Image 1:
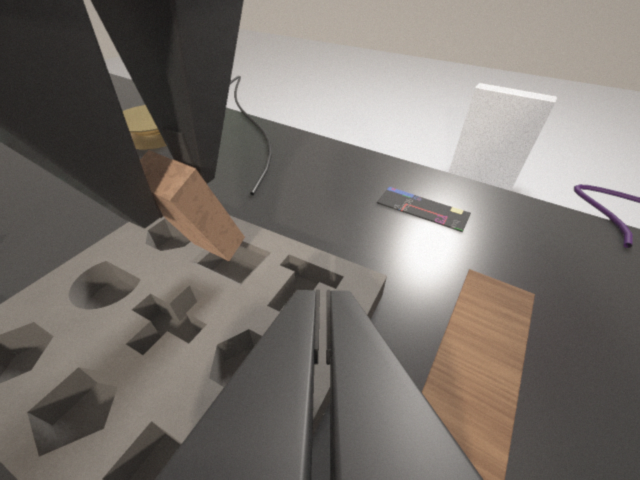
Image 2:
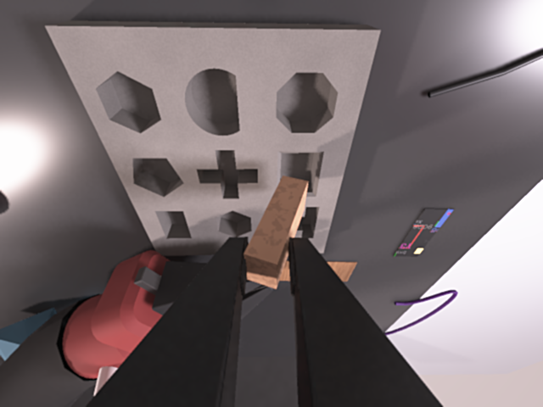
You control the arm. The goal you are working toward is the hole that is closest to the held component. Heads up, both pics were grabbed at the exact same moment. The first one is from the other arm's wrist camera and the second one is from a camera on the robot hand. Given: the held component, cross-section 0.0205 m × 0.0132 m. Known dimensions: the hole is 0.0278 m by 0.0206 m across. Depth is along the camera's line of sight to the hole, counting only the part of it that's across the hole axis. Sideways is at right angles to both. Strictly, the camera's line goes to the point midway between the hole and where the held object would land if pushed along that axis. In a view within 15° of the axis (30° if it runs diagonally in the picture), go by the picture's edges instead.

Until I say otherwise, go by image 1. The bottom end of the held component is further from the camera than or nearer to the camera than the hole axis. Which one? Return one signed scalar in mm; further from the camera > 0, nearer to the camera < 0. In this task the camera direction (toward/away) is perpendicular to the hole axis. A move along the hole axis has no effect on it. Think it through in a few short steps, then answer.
Image 1: tip at x=219, y=240, hole at x=231, y=257
Image 2: tip at x=293, y=193, hole at x=298, y=175
Let g be the gap along the axis, d the offset away from image 1's camera, and s the offset to the right in image 1
s ≈ -3.0 mm
In image 1 it looks 8.8 mm out along the axis: 0.72 g + 0.69 d + 0.01 s = 8.8
In image 2 it looks 8.4 mm out along the axis: 0.6 g - 0.5 d + 0.63 s = 8.4
Solving: g = 14.9 mm, d = -2.7 mm
Answer: -2.7
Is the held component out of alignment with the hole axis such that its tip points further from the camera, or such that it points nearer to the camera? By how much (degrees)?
17° further
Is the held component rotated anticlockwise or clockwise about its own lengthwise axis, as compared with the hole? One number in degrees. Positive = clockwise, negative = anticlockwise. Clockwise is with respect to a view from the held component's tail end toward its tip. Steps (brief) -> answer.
Across its tip, its midline runs from x=211, y=252 to x=227, y=229
Matched to the hole, that would run from x=211, y=252 to x=227, y=229
So it's rolled about 0°
Answer: 0
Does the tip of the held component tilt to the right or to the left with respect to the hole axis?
Right
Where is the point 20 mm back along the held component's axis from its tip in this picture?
x=199, y=218
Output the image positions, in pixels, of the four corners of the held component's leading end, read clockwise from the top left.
x=210, y=221, x=245, y=237, x=229, y=261, x=193, y=244
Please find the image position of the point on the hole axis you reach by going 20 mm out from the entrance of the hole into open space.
x=222, y=227
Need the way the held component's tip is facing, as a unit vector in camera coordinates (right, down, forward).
[0.09, 0.42, 0.90]
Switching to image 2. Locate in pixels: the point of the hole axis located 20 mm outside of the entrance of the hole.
x=302, y=198
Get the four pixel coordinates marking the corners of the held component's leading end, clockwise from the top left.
x=282, y=175, x=308, y=181, x=304, y=209, x=281, y=203
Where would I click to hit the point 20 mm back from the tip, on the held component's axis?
x=282, y=220
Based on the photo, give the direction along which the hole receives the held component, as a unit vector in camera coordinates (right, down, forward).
[-0.03, -0.67, 0.74]
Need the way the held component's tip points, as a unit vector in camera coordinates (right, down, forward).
[0.33, -0.68, 0.65]
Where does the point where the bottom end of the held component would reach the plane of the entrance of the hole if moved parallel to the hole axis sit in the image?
x=291, y=176
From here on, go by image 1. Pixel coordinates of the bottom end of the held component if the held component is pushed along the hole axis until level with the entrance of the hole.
x=226, y=262
